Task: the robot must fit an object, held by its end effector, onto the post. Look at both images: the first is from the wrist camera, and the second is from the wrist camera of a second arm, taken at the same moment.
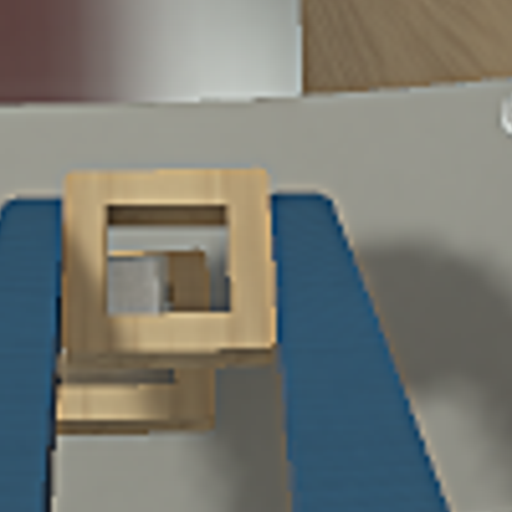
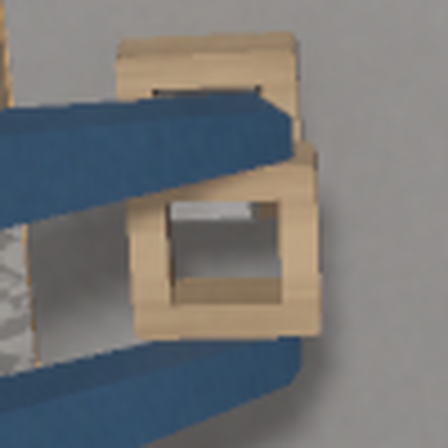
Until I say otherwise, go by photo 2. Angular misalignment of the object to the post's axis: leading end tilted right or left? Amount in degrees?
0 degrees
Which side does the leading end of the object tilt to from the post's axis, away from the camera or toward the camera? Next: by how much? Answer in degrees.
0 degrees
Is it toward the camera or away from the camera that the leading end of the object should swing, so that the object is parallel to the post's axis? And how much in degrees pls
0 degrees
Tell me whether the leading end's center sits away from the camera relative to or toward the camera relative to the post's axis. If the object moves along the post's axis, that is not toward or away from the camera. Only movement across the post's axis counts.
away
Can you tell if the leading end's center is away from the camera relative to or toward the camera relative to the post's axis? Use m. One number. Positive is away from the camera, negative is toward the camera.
0.0047
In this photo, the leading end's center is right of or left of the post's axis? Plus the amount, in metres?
right, 0.0028 m
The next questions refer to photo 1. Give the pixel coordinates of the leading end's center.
(168, 280)
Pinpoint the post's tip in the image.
(110, 301)
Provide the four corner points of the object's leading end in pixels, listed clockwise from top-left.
(67, 194), (265, 191), (274, 366), (65, 370)
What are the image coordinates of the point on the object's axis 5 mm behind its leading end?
(167, 263)
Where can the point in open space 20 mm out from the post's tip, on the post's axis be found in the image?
(102, 227)
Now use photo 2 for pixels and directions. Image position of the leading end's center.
(227, 227)
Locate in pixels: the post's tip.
(204, 179)
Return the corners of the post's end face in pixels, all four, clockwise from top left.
(158, 141), (245, 137), (250, 217), (165, 220)
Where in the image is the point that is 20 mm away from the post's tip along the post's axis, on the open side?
(192, 263)
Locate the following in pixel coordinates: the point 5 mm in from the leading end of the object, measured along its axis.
(224, 248)
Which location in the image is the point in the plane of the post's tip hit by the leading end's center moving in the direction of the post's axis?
(227, 226)
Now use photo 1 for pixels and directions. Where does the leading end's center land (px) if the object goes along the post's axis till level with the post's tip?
(168, 281)
